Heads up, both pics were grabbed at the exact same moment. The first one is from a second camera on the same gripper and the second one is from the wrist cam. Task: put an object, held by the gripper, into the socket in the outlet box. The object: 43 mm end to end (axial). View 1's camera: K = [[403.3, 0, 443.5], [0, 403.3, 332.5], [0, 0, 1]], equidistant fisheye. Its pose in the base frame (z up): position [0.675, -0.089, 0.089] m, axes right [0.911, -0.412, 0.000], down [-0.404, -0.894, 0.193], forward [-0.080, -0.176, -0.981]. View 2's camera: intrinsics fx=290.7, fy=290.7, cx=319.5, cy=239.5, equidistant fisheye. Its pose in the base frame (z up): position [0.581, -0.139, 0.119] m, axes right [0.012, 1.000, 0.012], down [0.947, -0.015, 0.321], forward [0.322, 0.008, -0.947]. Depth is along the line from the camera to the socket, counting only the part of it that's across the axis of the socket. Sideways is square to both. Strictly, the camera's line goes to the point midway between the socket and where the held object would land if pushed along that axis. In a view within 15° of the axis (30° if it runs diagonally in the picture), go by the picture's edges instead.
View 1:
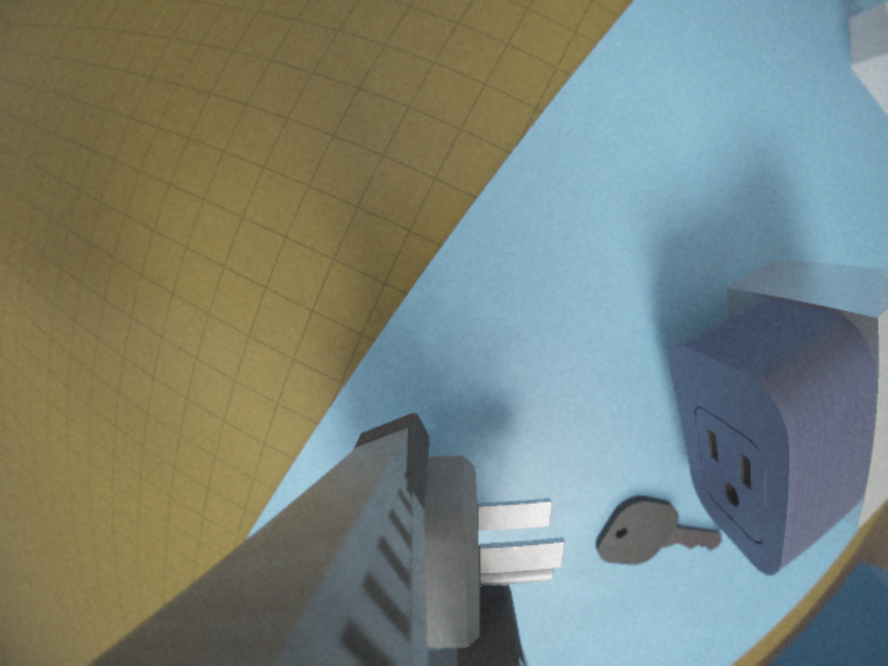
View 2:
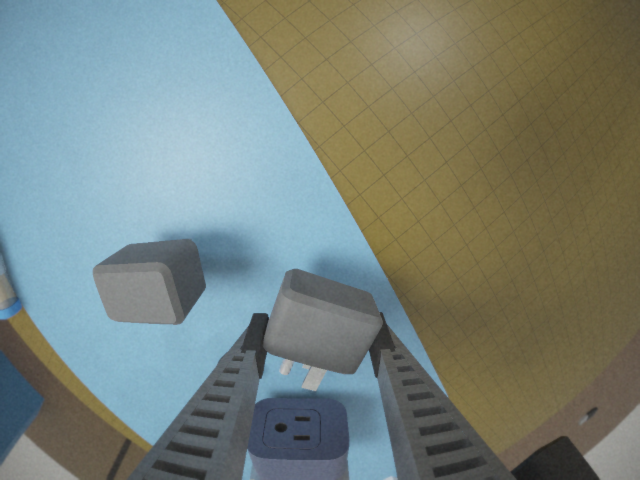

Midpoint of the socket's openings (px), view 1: (730, 475)
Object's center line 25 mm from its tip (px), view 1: (429, 556)
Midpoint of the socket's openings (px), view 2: (292, 427)
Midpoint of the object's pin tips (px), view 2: (297, 375)

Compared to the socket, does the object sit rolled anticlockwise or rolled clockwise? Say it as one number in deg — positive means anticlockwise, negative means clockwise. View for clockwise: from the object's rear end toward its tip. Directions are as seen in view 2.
0
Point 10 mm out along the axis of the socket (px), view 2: (290, 417)
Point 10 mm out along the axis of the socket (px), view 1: (693, 498)
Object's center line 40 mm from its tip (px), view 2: (331, 299)
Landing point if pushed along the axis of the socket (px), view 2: (301, 428)

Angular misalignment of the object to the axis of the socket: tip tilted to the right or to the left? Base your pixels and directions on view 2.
Left

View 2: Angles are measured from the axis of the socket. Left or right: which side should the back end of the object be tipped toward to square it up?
Left
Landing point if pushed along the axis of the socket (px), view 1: (729, 459)
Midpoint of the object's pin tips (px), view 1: (554, 549)

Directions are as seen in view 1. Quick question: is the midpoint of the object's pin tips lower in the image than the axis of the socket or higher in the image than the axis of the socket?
Higher
